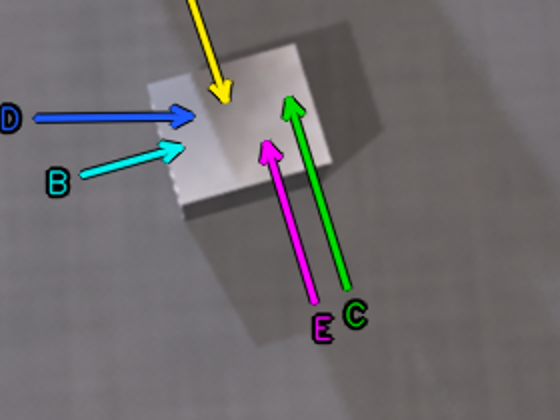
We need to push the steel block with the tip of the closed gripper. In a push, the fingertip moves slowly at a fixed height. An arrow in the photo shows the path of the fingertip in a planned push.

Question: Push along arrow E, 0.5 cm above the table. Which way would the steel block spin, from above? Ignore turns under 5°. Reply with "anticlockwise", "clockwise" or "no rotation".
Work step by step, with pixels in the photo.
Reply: The push goes from (314, 301) to (266, 144).
In the photo, it goes mostly up.
The center of mass is at (237, 136). Projected to the push's height, it's at (237, 141).
The push's line passes right of the center of mass.
Pushing up, right of the center of mass, turns it counterclockwise.
Answer: anticlockwise
